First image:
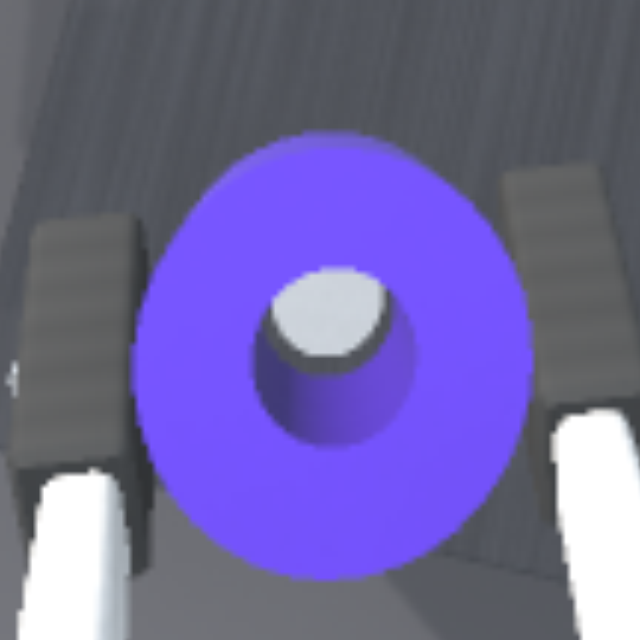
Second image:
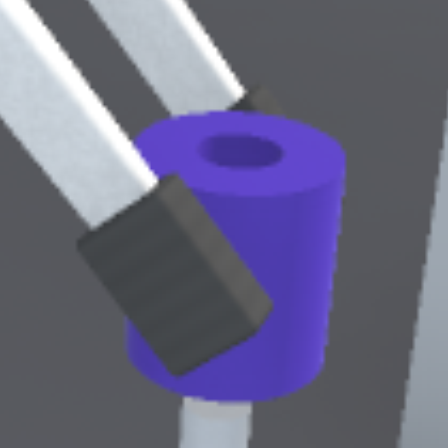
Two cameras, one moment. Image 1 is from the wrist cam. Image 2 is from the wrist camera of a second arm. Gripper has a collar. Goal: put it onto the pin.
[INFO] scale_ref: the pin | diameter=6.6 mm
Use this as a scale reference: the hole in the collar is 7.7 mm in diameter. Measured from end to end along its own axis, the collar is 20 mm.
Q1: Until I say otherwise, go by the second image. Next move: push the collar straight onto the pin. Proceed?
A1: Yes. It's lined up and straight, so slide it straight on.
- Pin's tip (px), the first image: x=327, y=297
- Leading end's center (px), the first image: x=327, y=303
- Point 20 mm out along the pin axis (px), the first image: x=334, y=345
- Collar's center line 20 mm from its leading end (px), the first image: x=334, y=356
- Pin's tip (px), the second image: x=217, y=401
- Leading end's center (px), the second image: x=224, y=350
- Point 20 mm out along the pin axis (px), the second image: x=231, y=214
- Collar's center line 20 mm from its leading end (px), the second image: x=239, y=155
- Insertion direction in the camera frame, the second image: [-0.03, 0.88, 0.47]
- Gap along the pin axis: 5.8 mm
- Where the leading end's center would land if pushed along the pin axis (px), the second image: x=220, y=401
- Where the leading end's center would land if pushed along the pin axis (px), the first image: x=326, y=291
